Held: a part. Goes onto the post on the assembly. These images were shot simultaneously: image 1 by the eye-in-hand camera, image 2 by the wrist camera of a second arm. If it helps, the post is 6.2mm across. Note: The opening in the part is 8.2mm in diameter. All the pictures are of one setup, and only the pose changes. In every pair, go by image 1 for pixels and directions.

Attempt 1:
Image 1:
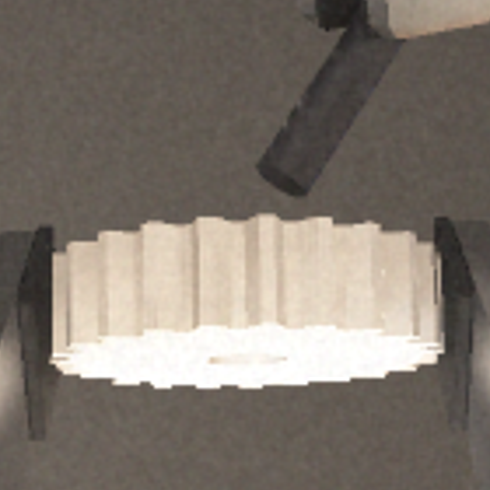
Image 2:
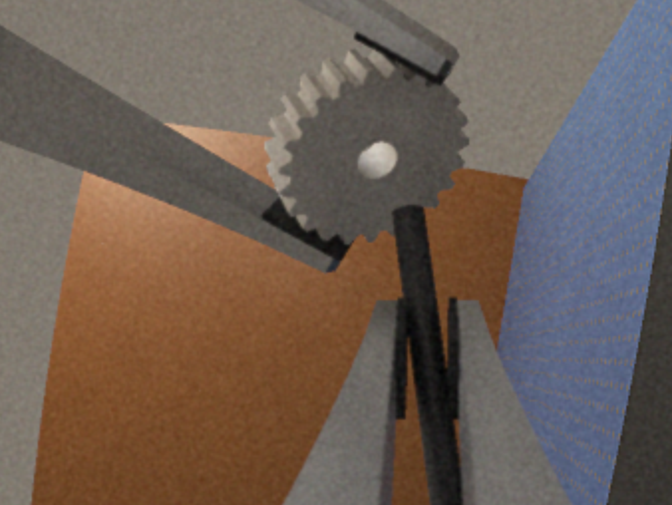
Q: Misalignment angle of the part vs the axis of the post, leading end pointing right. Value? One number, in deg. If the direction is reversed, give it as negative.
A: -33.1

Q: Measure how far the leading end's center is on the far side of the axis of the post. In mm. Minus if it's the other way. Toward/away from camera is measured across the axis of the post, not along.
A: -4.5

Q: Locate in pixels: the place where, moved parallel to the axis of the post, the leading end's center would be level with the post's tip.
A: [299, 177]

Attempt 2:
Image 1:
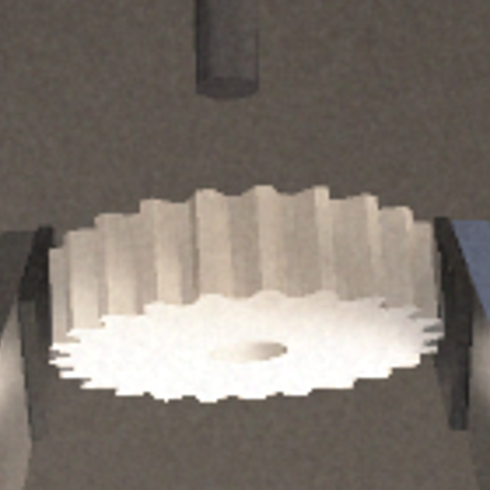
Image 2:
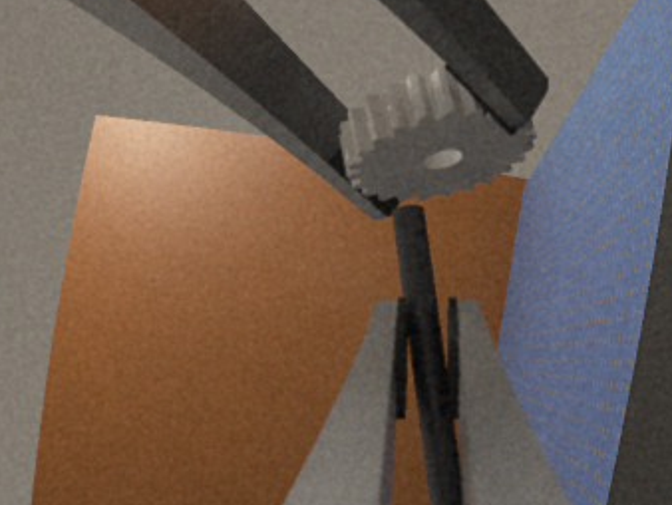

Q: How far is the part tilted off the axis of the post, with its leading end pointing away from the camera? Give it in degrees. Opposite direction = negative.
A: +4.1

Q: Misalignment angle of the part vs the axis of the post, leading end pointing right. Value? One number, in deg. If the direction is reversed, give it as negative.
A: -2.3

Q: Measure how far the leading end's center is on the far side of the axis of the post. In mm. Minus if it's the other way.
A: +11.8

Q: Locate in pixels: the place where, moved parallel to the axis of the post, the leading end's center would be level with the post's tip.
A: [239, 129]

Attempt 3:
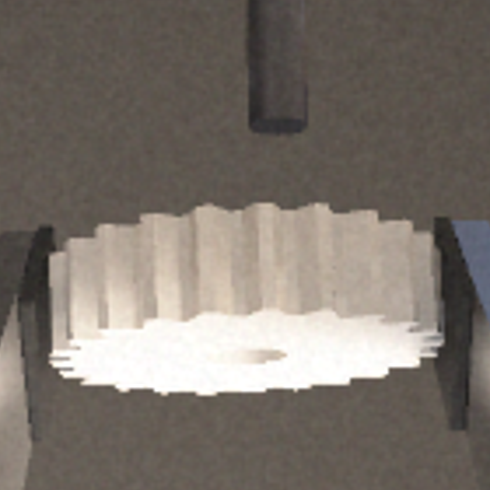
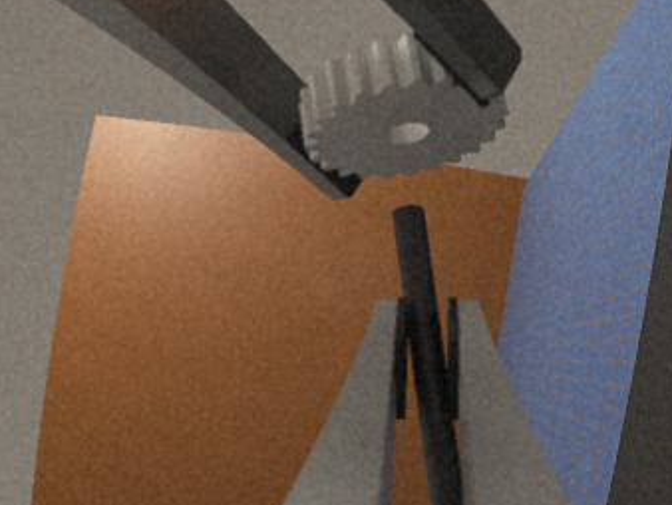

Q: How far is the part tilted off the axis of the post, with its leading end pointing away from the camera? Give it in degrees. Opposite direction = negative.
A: +2.6

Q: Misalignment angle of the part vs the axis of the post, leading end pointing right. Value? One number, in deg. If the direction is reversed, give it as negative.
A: -1.4

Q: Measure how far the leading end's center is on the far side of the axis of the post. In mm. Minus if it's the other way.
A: -1.1

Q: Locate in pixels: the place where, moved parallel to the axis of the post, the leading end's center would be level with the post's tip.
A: [239, 124]

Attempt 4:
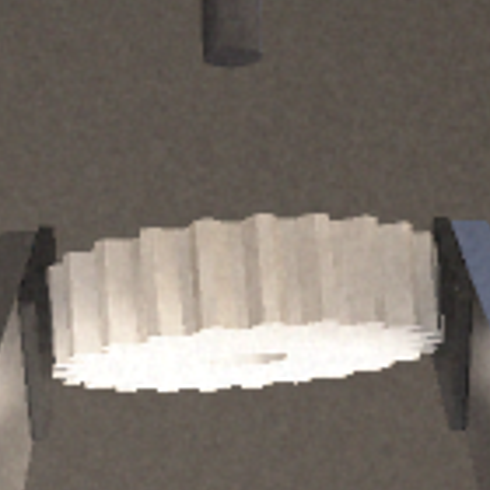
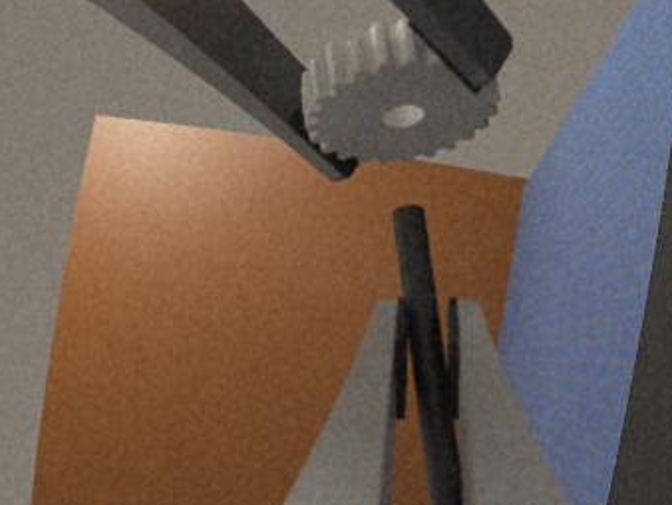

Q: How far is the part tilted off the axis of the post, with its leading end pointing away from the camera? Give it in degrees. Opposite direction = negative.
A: -0.1

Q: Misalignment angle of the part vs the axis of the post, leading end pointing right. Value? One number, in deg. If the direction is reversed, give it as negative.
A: -2.5

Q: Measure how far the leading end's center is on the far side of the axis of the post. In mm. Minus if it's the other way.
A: +2.3

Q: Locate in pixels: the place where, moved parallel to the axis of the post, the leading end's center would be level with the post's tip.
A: [232, 64]

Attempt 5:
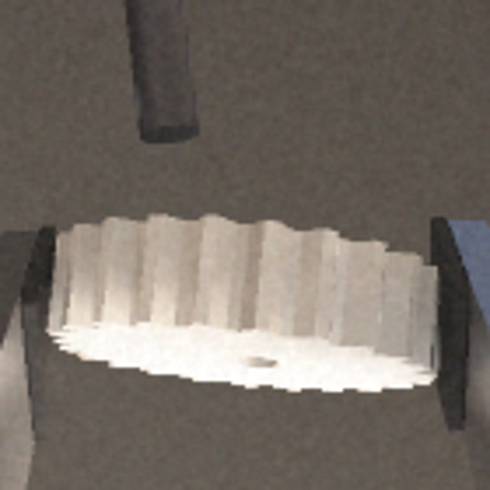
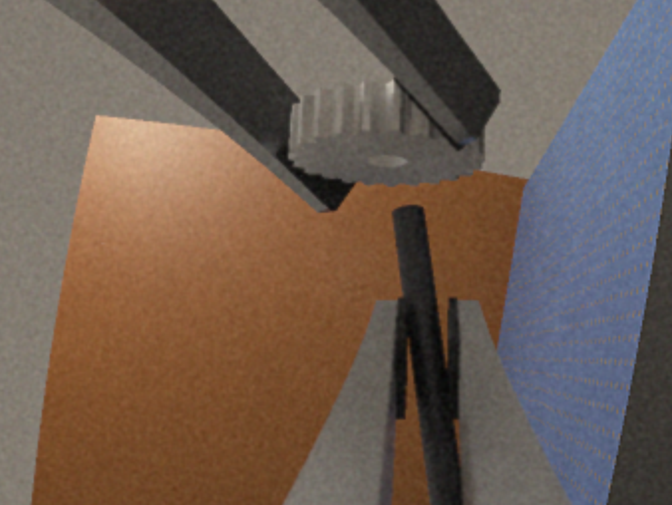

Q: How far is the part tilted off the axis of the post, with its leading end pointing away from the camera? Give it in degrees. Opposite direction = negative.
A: -0.4

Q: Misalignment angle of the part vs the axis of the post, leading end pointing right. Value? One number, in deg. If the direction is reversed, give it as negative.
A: +13.0

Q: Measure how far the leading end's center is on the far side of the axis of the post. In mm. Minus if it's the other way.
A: +1.8

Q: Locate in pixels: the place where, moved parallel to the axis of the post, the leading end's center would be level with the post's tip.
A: [232, 132]

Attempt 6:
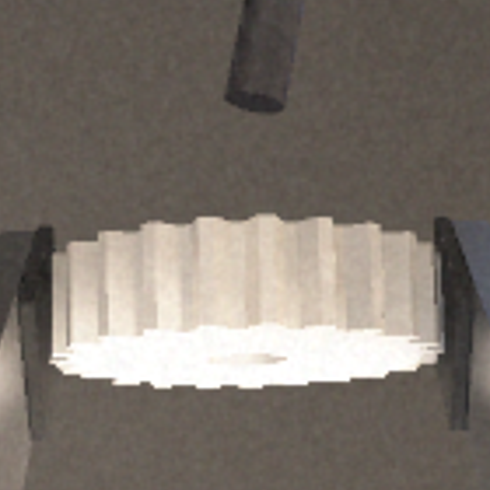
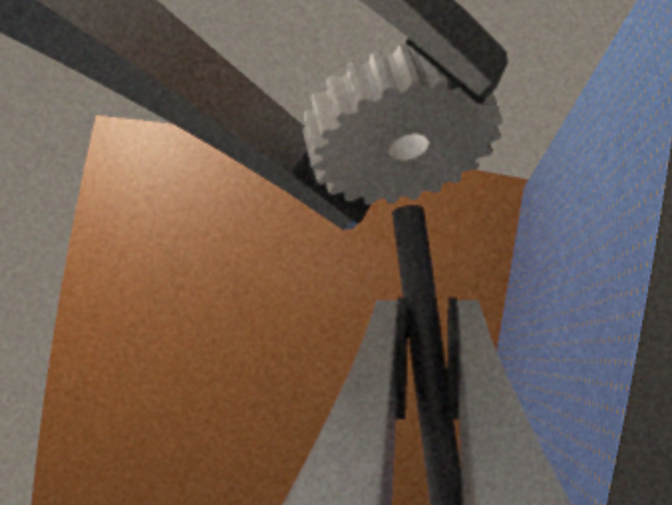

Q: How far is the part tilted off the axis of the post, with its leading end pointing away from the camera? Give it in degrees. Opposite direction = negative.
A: +0.5

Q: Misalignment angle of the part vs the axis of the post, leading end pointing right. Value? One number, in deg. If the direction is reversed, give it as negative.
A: -11.9

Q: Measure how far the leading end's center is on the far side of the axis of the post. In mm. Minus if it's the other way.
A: +4.1

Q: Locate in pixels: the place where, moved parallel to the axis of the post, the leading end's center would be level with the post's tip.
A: [272, 118]
